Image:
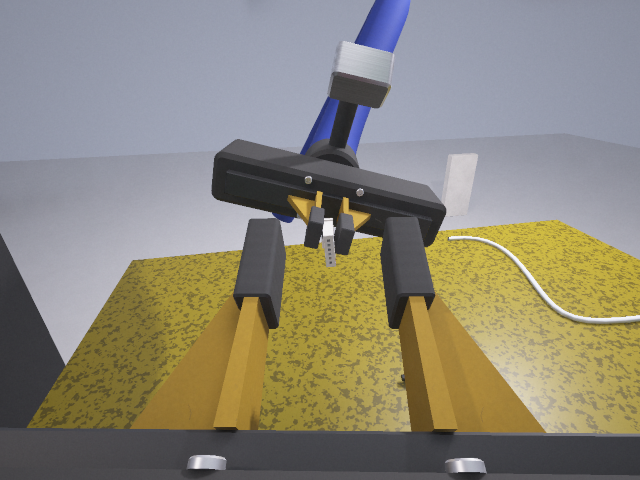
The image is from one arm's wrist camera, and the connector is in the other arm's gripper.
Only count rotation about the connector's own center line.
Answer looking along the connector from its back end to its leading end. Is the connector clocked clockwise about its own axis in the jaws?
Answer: yes

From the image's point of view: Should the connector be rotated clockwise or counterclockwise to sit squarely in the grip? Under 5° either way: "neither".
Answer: clockwise
